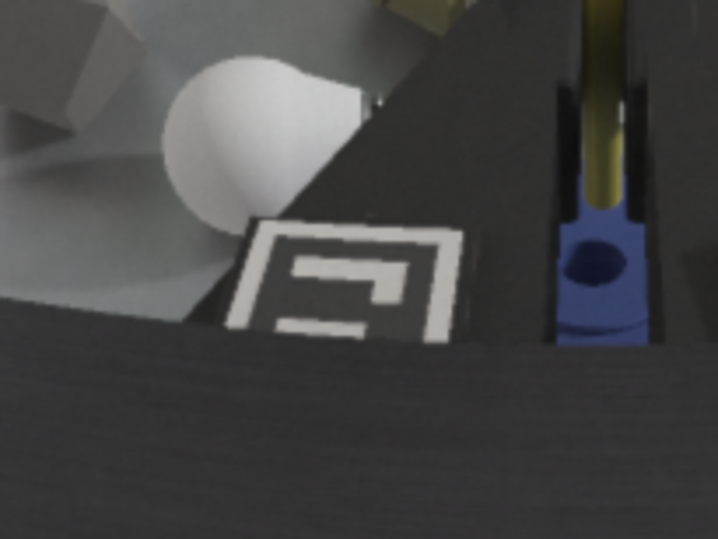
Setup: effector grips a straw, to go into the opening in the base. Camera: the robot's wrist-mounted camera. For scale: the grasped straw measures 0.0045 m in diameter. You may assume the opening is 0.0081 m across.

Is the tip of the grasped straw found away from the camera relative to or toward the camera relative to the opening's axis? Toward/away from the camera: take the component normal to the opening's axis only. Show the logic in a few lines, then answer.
Tip at [602, 197], opening at [592, 262]
Gap along the axis ≈ 5.2 mm
Pushed straight in, it lands at [602, 227]
Its miss has a component of 34.8 px away from the camera
Scale that way ≈ 5.66 px/mm
Offset = 34.8 / 5.66 = 6.1 mm
=> away
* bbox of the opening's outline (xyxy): [559, 239, 626, 286]
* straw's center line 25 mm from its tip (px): [602, 29]
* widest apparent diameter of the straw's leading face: 37 px
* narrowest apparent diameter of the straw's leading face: 25 px
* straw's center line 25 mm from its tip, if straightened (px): [602, 29]
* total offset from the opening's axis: 6.3 mm
